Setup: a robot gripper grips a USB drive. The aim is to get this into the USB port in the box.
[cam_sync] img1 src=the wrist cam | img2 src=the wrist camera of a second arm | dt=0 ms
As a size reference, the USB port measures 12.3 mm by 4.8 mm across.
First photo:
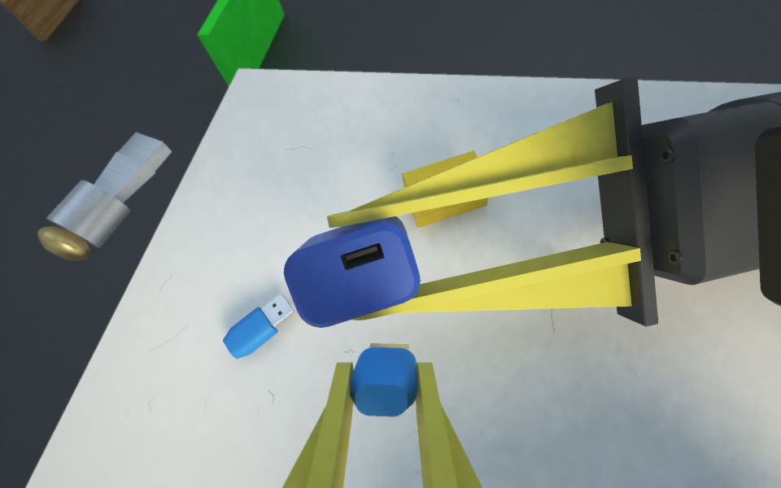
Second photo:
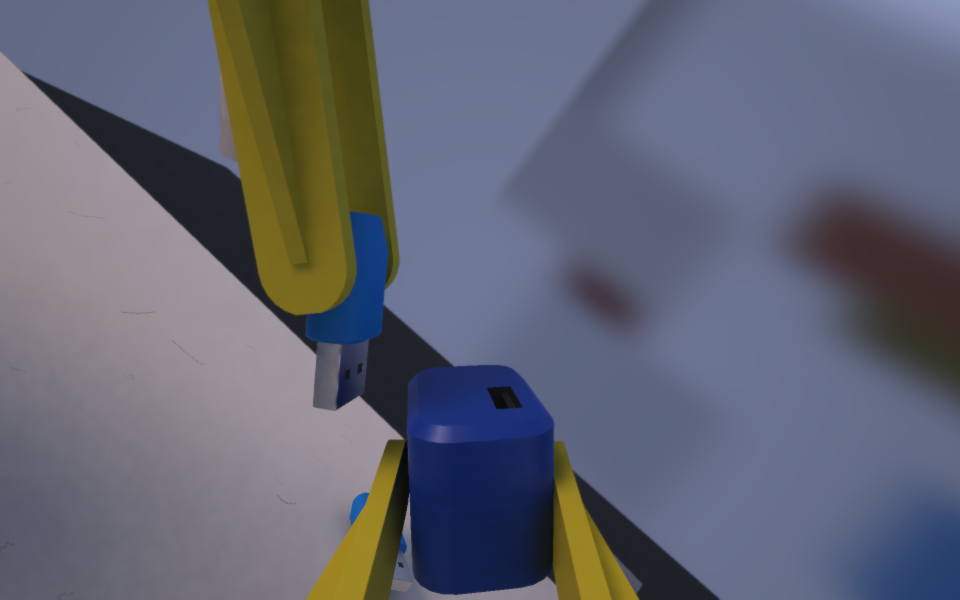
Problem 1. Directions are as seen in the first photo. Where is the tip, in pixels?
(389, 350)
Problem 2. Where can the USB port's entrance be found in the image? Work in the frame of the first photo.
(362, 256)
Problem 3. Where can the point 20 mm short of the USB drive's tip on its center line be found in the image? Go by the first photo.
(385, 376)
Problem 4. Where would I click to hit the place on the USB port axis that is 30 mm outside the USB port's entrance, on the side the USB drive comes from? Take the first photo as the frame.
(354, 285)
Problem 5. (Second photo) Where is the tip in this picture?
(339, 399)
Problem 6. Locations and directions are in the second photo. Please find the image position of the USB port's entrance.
(503, 397)
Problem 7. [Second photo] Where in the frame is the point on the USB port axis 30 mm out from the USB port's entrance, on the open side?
(502, 236)
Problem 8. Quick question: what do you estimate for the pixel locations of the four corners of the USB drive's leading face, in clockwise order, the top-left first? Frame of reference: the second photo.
(311, 407), (343, 389), (364, 393), (335, 411)
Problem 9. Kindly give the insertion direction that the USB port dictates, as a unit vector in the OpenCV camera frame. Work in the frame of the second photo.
[0.01, 0.99, 0.14]
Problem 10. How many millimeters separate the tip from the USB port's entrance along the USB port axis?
0.7 mm
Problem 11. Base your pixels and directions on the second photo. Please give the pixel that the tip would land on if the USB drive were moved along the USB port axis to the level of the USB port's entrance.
(340, 403)
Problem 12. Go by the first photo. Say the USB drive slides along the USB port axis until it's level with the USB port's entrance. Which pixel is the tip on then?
(389, 349)
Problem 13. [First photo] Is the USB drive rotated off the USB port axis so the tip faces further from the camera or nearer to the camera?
further
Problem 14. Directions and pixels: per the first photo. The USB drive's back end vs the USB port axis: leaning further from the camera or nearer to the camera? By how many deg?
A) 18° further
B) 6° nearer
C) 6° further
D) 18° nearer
B
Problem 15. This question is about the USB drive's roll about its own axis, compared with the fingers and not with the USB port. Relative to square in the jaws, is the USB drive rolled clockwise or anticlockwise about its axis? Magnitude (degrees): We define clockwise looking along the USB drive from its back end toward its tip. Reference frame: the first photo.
0°
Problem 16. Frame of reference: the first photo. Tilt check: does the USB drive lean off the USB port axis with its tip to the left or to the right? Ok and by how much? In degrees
4° right
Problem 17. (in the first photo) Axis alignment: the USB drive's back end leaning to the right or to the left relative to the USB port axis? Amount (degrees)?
4° left
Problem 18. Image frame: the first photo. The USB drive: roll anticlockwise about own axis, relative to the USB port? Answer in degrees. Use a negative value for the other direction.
-19
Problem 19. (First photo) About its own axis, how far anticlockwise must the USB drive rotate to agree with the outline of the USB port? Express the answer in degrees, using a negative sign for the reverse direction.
19
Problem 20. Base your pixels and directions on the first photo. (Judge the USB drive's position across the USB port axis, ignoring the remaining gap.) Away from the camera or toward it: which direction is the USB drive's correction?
Toward the camera.
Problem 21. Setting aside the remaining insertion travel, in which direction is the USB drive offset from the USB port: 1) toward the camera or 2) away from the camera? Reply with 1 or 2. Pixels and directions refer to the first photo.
2
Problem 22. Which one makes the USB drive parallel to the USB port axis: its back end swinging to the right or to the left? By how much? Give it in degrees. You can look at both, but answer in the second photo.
7° left
